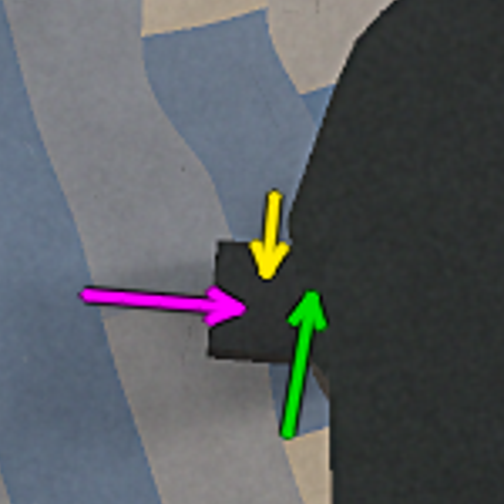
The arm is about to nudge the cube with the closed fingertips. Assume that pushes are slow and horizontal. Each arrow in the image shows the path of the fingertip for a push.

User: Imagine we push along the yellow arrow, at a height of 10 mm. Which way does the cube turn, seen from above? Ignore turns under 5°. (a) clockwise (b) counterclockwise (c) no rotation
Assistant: c
